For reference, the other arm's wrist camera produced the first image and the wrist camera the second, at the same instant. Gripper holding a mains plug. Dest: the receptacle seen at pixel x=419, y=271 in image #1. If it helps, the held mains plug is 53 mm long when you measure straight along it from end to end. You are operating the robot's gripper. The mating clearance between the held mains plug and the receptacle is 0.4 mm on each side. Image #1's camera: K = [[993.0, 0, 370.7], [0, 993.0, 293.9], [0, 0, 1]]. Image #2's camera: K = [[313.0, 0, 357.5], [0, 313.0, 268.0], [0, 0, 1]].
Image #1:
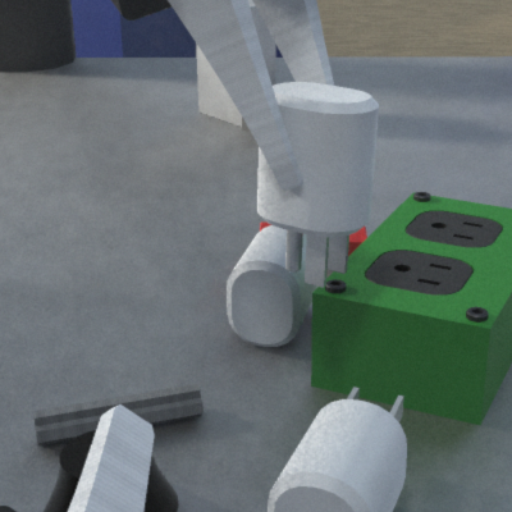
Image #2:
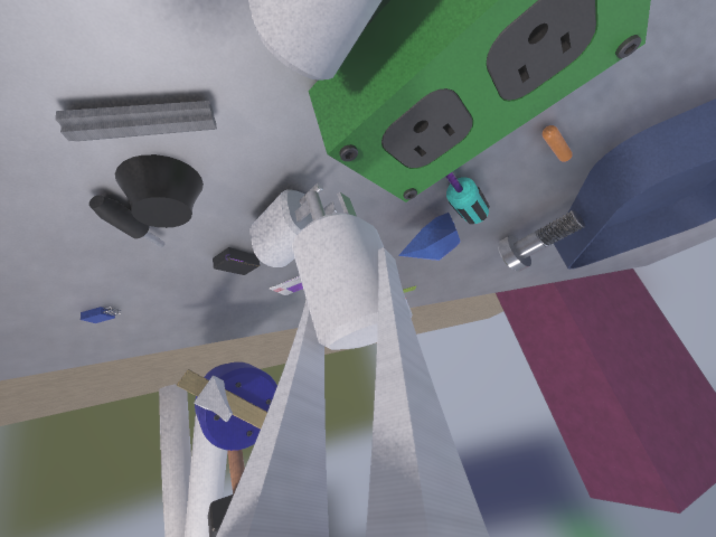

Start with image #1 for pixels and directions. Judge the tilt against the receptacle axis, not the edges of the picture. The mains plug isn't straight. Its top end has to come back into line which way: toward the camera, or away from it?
toward

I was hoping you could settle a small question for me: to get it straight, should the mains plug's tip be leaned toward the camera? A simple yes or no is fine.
No

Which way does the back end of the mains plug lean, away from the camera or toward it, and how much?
Away from the camera, 3 degrees.

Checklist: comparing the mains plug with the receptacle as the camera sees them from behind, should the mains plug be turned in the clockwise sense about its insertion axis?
No

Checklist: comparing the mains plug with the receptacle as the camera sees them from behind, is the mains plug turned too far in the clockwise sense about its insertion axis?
Yes

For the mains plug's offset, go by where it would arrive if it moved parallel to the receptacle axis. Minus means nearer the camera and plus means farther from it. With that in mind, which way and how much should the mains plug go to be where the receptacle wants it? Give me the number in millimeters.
+30.0 mm

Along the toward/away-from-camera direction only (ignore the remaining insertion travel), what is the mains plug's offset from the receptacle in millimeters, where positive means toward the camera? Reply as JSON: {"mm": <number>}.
{"mm": 30.0}

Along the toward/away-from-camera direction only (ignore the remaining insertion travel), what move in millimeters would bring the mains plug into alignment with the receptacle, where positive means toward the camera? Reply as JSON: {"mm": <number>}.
{"mm": -30.0}

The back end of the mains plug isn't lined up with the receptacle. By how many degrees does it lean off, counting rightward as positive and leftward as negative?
+2°

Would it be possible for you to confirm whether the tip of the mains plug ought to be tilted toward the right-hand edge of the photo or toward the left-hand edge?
It ought to be tilted toward the right-hand edge.

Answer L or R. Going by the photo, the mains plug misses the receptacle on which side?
L

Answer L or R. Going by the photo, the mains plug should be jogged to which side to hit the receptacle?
R
